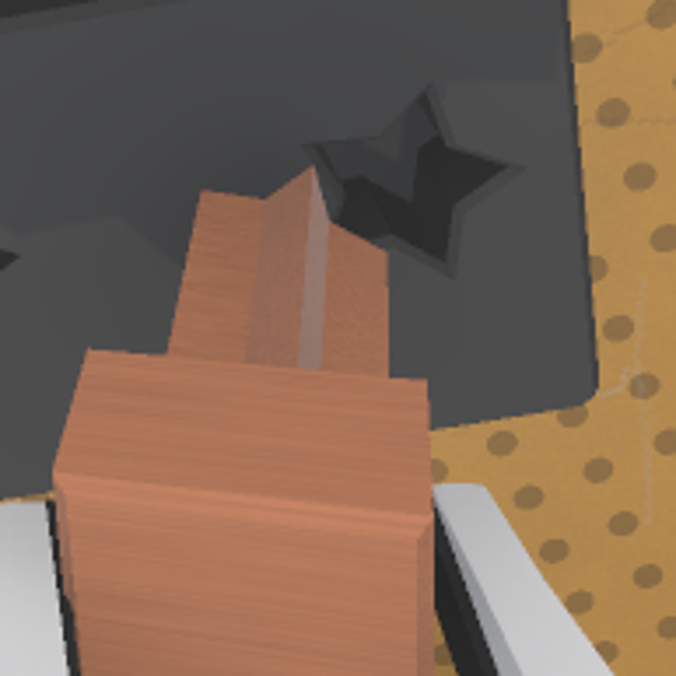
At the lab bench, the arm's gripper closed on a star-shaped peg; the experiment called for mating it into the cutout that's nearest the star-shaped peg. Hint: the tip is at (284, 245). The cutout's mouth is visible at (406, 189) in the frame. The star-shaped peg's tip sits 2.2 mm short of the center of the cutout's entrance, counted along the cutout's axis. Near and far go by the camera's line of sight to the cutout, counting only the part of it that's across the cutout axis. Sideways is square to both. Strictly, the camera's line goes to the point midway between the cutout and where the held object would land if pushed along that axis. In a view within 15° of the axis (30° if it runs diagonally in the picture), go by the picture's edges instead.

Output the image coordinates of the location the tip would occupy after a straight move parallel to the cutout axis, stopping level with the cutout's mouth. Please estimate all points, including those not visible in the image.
(279, 232)
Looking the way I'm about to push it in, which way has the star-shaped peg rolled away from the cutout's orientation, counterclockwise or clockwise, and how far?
Clockwise, 5.7°.
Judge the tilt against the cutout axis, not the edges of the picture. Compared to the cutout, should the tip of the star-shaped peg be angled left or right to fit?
Left.
